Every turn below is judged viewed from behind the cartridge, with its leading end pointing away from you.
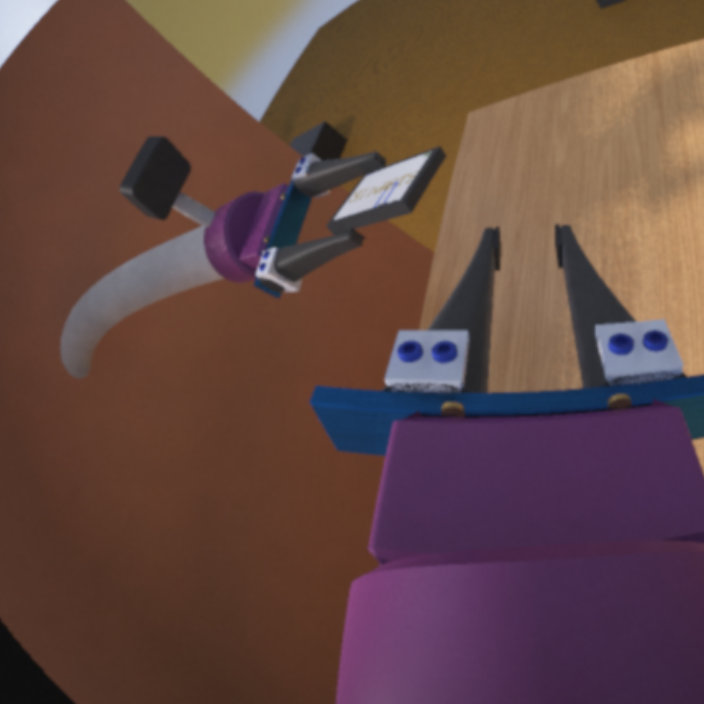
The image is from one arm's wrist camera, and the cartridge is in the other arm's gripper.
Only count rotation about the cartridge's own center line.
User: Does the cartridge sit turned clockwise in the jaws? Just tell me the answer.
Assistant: No
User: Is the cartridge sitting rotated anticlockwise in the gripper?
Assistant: Yes
